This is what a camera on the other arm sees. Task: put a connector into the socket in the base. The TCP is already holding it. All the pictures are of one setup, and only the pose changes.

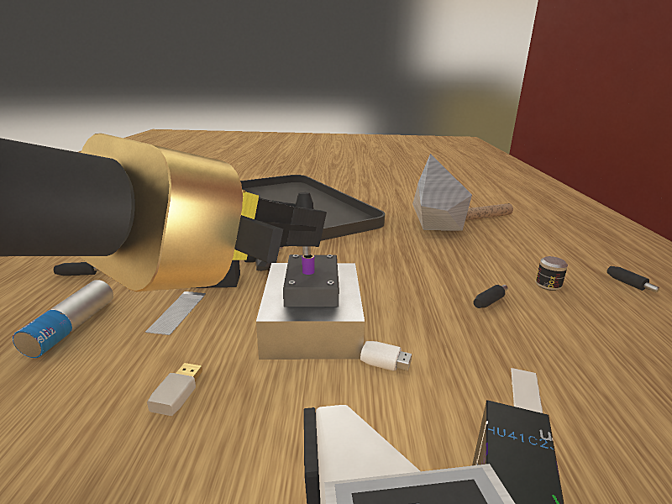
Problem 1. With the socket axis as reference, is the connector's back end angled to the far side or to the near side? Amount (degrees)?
7.2 degrees to the far side
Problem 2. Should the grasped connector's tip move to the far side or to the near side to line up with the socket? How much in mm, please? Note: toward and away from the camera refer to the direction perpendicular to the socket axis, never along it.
1 mm to the near side
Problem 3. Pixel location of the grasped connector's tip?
[307, 255]
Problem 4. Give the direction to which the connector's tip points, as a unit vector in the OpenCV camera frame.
[0.03, 0.96, 0.29]

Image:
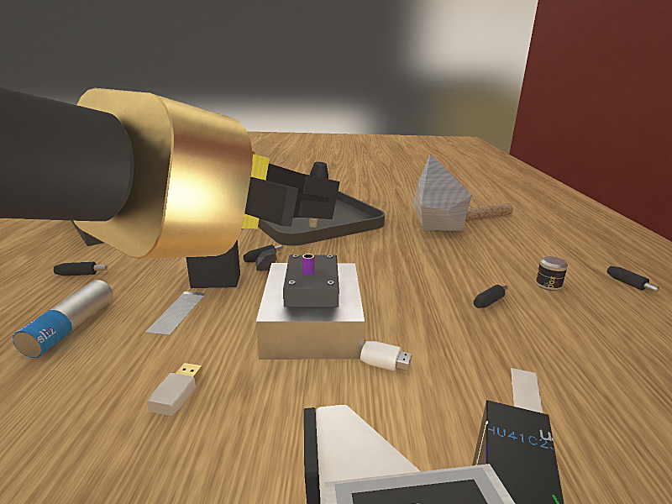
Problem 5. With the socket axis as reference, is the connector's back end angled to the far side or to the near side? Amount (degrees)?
6.2 degrees to the near side
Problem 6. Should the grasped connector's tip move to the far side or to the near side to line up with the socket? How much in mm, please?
3 mm to the far side
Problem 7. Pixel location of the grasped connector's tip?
[312, 226]
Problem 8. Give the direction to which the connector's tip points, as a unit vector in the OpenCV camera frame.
[-0.14, 0.86, 0.49]

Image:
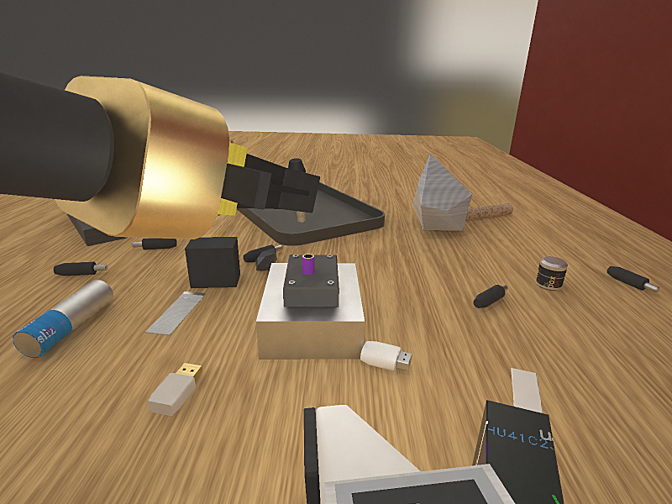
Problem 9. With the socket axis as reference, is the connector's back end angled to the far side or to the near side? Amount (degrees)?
8.0 degrees to the near side
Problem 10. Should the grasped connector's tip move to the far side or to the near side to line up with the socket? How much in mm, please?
8 mm to the near side
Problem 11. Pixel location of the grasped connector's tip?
[301, 221]
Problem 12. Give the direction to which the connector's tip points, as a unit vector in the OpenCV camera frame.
[0.05, 0.84, 0.53]

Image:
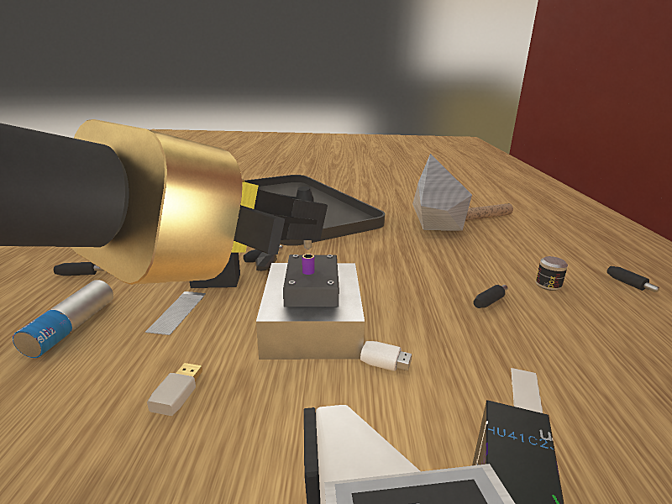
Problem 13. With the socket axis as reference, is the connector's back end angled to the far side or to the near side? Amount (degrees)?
5.6 degrees to the near side
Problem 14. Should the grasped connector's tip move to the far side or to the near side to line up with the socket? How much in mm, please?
0 mm
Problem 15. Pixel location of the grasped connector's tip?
[308, 248]
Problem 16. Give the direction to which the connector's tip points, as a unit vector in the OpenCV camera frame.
[0.03, 0.87, 0.50]

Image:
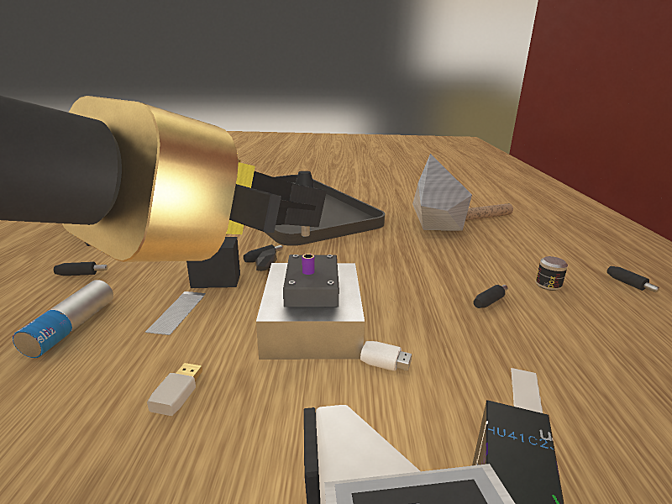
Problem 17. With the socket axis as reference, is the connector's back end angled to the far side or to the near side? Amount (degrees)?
0.0 degrees
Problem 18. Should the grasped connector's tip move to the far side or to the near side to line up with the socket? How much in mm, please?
2 mm to the far side
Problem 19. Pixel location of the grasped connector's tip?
[305, 235]
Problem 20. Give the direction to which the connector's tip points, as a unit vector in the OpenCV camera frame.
[-0.02, 0.91, 0.41]

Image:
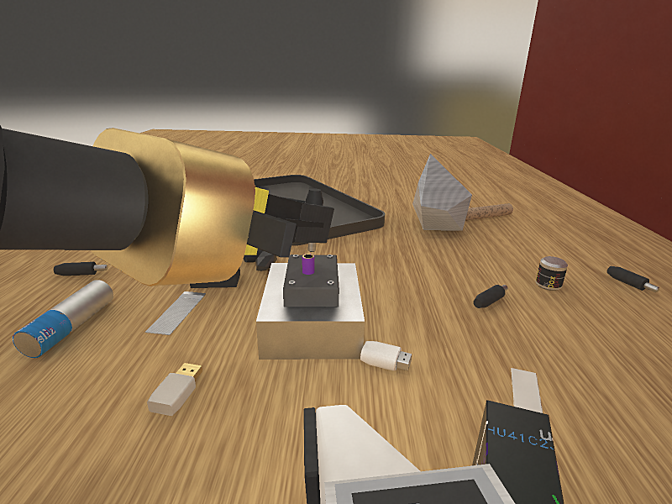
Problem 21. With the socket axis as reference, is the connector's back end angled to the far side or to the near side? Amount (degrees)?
3.5 degrees to the far side
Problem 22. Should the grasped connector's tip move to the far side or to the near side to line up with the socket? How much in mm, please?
3 mm to the near side
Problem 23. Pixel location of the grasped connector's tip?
[311, 251]
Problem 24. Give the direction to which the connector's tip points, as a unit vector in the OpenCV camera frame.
[-0.07, 0.94, 0.35]

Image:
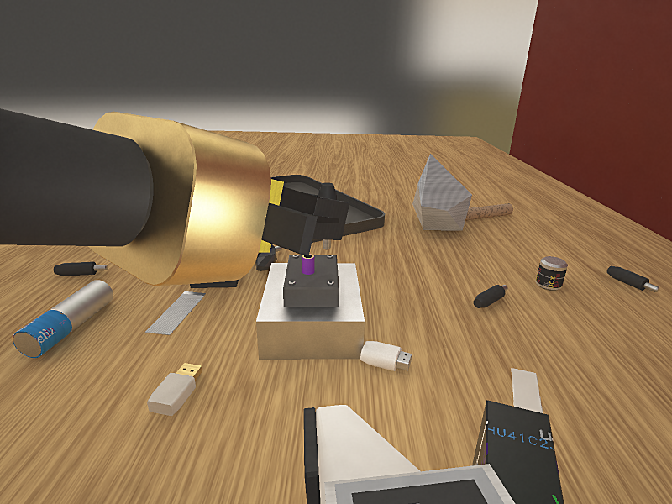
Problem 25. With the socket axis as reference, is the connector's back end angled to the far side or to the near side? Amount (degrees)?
0.2 degrees to the near side
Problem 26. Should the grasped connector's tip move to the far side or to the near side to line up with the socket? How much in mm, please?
11 mm to the far side
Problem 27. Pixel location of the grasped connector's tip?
[326, 248]
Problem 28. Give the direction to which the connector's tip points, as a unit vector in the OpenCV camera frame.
[-0.02, 0.91, 0.41]
